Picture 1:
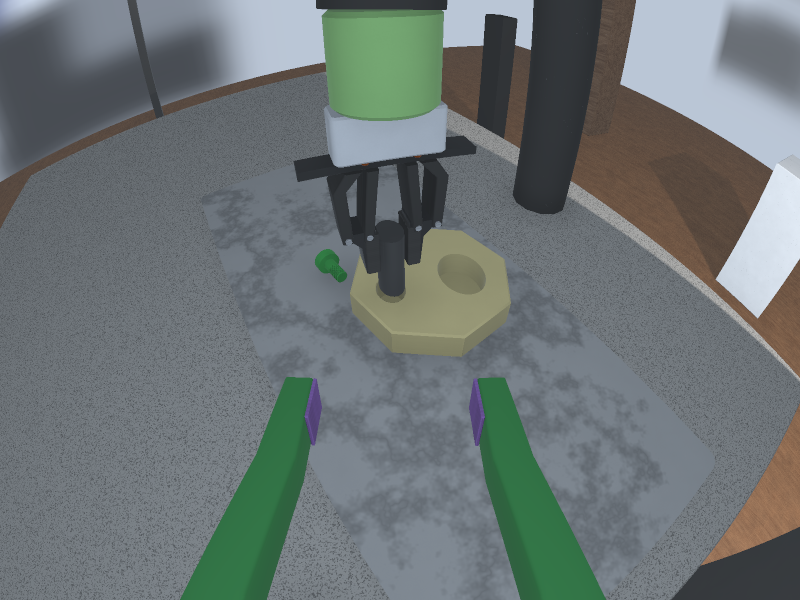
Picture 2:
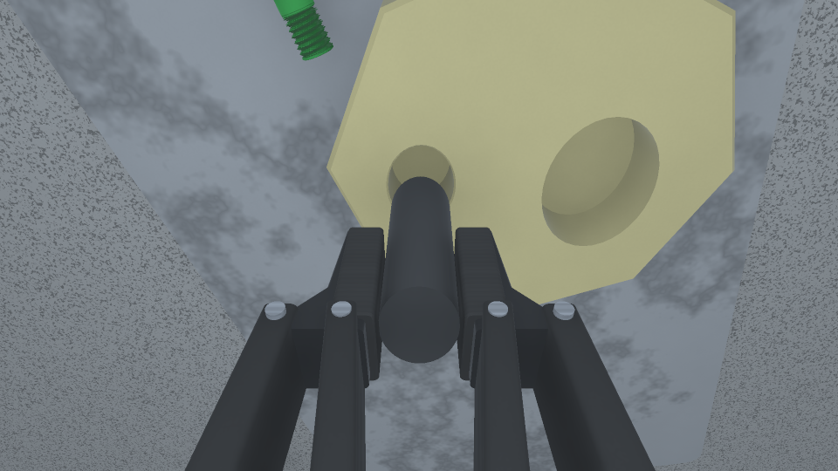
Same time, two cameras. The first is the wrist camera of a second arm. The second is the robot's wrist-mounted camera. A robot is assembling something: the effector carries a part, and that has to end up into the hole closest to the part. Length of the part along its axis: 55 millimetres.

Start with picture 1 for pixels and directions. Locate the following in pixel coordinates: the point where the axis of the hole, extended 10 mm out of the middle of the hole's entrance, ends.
(390, 280)

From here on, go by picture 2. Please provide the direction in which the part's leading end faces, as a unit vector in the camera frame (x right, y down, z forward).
[0.01, -0.59, 0.81]

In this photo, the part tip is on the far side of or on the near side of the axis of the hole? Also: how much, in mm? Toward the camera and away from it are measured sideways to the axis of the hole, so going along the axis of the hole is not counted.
Far side, 4.8 mm

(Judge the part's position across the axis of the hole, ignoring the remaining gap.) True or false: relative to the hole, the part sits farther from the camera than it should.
True

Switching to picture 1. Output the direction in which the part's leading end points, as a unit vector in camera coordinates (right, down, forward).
[0.02, 0.68, 0.73]

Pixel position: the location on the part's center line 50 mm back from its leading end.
(389, 236)

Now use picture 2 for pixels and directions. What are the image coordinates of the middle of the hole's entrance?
(421, 186)

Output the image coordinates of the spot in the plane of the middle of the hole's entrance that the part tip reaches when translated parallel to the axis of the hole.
(420, 197)

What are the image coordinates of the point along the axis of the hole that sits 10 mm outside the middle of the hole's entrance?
(421, 200)

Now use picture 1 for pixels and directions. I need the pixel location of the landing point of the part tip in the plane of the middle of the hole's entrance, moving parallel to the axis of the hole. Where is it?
(392, 292)

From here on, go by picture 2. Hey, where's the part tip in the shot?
(420, 211)

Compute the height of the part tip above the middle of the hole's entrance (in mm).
9.9 mm

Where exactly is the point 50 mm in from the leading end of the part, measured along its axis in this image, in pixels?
(419, 312)

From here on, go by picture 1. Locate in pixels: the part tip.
(391, 284)

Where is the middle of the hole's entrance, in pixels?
(390, 288)

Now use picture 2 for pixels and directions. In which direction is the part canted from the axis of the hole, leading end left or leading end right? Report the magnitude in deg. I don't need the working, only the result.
Right, 1°

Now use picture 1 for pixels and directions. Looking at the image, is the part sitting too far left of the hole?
No

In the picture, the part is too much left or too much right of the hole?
Too much right
